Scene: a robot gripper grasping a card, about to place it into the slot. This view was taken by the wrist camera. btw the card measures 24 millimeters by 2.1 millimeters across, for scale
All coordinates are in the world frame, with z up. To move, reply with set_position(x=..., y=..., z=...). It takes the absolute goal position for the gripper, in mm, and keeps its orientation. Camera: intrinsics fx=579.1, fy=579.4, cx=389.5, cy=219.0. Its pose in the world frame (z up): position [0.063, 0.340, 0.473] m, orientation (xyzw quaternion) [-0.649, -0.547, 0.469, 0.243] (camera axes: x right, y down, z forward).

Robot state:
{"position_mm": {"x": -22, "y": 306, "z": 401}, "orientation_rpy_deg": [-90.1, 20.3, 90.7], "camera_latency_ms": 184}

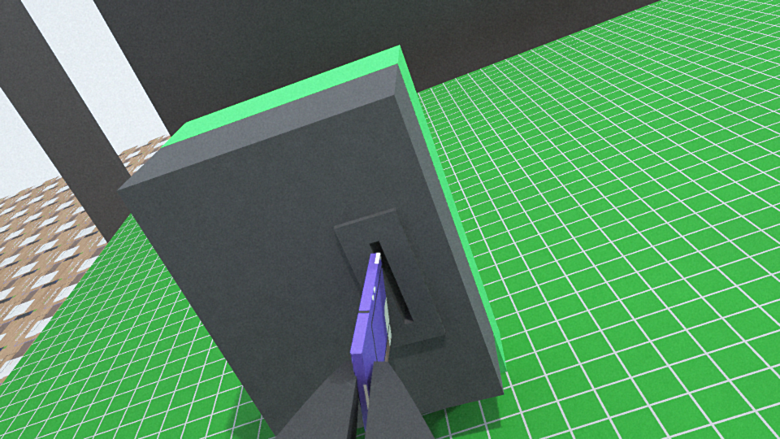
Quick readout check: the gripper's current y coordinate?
306
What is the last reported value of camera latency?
184 ms
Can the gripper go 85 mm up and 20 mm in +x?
set_position(x=-2, y=306, z=486)
